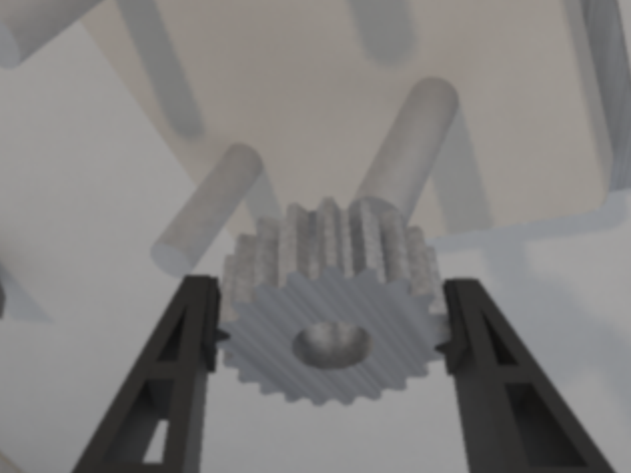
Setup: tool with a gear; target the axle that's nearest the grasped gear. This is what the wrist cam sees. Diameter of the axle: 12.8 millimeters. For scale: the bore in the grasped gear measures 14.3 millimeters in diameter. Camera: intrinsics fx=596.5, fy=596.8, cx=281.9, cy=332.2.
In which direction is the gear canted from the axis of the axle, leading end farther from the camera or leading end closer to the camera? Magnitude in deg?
Farther, 6°
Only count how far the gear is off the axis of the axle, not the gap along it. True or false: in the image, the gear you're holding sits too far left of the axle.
True
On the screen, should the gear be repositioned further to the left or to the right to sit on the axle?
It should be repositioned further to the right.
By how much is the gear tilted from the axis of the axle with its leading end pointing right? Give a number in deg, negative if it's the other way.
-22
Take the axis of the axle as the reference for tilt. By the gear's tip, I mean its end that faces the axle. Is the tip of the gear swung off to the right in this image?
No.
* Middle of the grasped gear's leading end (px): x=328, y=281
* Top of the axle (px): x=375, y=221
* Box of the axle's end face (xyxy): [346, 196, 405, 245]
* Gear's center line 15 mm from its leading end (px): x=332, y=344
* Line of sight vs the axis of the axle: 43°
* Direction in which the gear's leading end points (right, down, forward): [0.01, -0.79, 0.61]
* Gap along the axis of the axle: 19.2 mm
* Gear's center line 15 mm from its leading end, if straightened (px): x=299, y=339
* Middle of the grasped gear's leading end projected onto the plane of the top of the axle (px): x=361, y=217
